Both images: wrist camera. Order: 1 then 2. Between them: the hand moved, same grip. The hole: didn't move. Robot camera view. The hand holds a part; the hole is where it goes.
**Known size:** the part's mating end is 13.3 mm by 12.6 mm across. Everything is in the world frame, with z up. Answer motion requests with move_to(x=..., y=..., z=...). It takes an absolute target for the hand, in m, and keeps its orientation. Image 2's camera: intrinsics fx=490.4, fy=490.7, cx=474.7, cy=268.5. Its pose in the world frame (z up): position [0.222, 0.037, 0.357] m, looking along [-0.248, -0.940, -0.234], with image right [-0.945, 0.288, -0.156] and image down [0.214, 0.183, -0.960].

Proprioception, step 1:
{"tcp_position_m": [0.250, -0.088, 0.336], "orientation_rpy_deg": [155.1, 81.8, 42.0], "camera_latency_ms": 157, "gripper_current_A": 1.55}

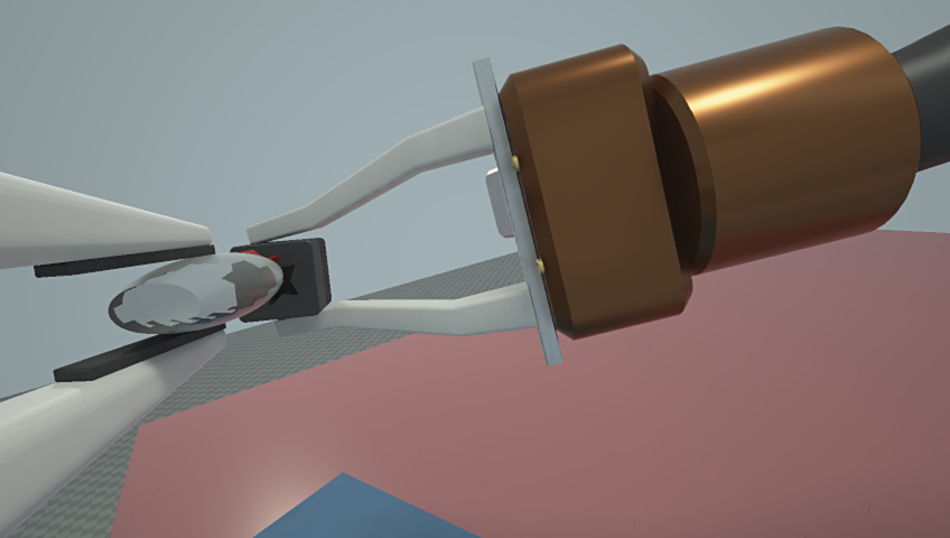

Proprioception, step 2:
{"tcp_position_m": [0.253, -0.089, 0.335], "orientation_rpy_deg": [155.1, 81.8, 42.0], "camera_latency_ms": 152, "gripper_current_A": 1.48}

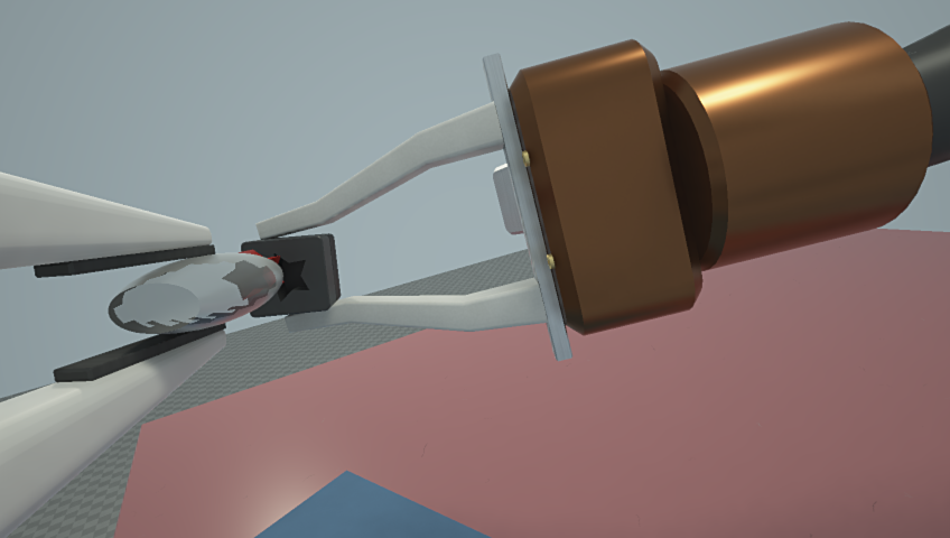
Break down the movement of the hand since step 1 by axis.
[0.003, -0.001, -0.001]

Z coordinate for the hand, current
0.335

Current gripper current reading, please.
1.48 A
